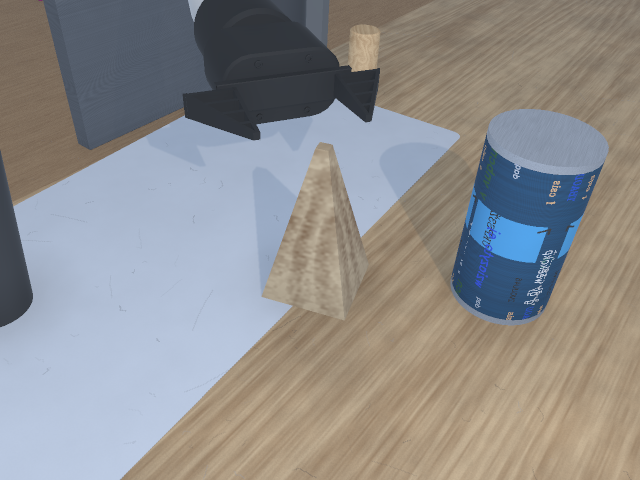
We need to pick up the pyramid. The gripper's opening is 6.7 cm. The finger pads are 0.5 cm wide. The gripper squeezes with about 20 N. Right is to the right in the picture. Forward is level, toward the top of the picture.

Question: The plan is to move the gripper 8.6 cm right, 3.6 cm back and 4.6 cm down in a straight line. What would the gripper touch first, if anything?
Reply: The pyramid
